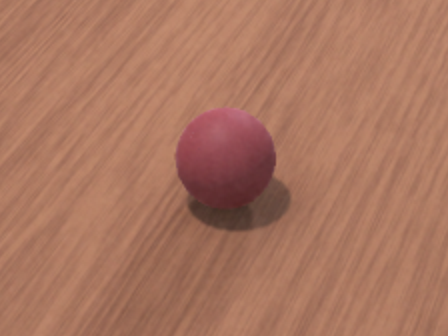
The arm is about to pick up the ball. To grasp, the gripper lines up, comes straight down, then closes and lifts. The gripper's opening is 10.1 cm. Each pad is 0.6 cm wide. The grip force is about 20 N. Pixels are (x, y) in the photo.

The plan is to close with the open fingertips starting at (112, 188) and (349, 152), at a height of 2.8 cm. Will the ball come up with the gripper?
No
